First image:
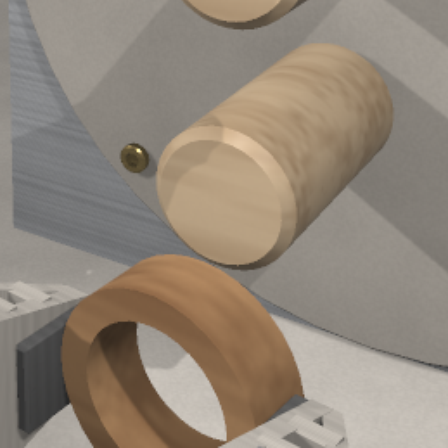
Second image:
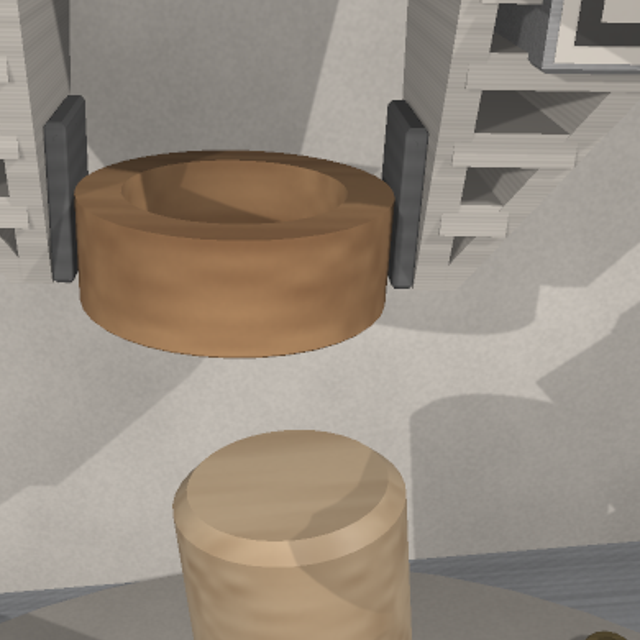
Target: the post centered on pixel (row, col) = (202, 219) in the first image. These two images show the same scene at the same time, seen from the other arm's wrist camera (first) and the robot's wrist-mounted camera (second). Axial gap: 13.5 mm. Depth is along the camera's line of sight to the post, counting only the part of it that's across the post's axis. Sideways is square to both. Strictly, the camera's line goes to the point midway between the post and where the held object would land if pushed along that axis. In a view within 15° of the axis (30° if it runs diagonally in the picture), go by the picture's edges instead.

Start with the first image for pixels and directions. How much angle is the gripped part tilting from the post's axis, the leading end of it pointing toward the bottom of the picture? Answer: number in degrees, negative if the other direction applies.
+6
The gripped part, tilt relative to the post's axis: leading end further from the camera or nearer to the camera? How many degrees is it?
5 deg nearer
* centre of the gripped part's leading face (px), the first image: (202, 363)
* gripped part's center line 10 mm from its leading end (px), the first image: (164, 394)
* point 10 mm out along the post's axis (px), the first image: (190, 228)
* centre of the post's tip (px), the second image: (286, 480)
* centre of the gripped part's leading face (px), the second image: (232, 294)
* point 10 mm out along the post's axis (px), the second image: (278, 398)
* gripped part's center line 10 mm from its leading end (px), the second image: (233, 212)
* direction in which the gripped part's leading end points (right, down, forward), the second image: [-0.01, 0.89, 0.46]
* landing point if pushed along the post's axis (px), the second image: (244, 395)
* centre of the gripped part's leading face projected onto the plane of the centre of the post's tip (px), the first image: (240, 321)
